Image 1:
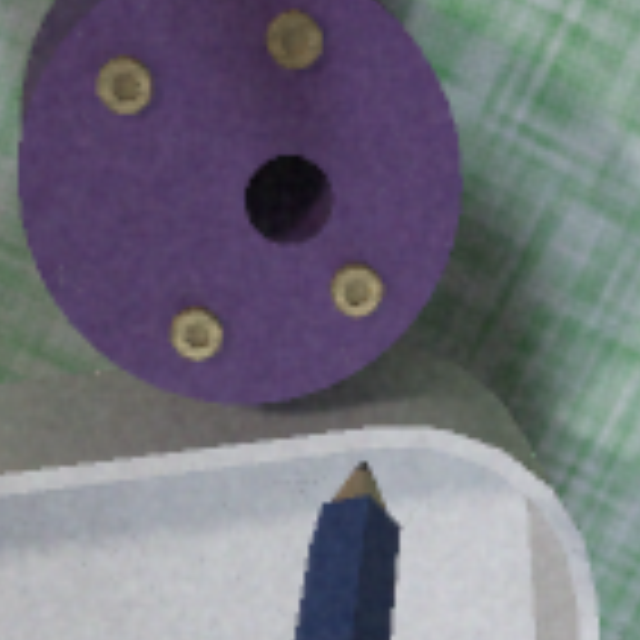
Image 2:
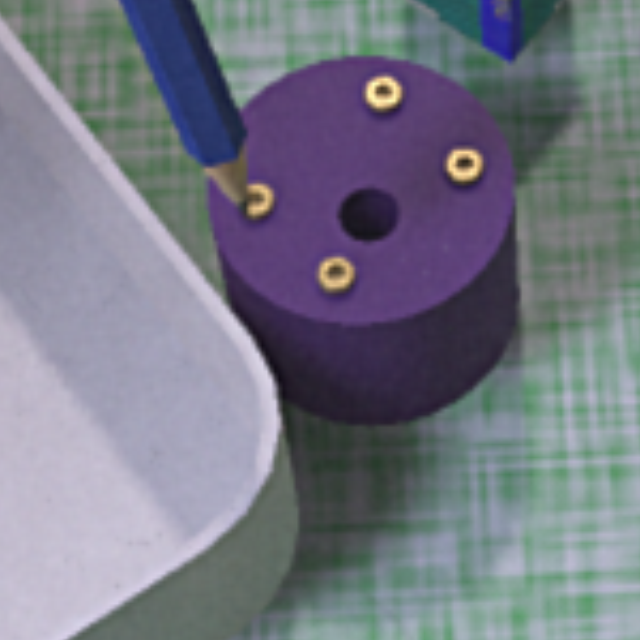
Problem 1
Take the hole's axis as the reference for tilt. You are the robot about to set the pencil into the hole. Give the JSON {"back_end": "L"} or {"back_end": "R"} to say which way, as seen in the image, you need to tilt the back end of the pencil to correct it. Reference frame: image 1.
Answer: {"back_end": "R"}
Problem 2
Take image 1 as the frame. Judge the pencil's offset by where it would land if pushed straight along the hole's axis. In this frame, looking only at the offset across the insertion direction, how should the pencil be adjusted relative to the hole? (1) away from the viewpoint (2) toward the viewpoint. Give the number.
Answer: 2
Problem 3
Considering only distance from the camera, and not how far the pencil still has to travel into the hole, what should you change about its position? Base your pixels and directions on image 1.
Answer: Move it closer to the camera
